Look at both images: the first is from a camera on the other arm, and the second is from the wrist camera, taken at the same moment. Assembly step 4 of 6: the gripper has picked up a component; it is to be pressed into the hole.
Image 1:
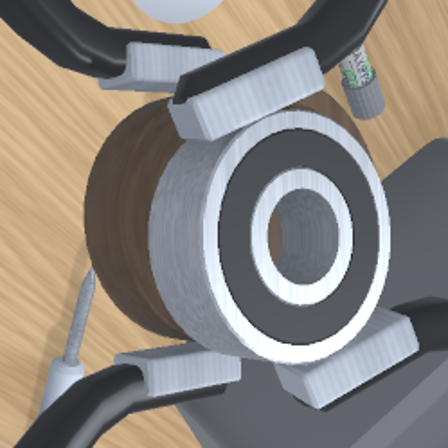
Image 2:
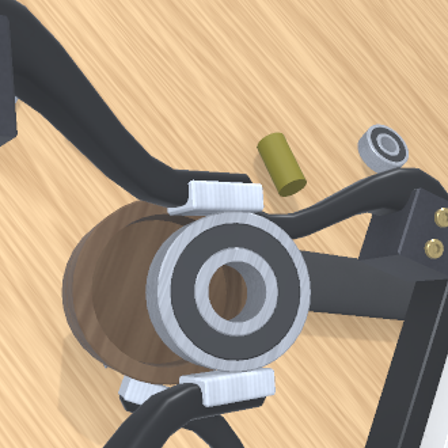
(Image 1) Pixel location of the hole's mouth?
(287, 213)

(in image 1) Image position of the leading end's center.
(248, 237)

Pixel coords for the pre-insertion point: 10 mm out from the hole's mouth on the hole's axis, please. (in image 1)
(339, 210)

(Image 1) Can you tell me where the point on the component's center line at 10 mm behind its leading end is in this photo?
(301, 236)

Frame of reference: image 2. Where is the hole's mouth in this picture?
(169, 290)

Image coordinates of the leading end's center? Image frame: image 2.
(220, 292)

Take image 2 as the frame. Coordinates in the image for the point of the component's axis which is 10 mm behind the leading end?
(236, 291)

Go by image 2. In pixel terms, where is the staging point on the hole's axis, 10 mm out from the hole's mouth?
(182, 289)

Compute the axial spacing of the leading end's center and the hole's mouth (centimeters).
0.3

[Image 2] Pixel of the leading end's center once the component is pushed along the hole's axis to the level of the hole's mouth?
(216, 293)

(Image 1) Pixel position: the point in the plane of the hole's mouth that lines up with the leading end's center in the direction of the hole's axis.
(235, 238)

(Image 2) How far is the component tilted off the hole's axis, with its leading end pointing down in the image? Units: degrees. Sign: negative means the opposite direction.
0

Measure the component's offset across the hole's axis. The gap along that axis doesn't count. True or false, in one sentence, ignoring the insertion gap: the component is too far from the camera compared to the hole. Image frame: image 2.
True, it is too far from the camera.

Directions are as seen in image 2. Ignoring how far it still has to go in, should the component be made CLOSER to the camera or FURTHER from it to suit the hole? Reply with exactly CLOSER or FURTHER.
CLOSER
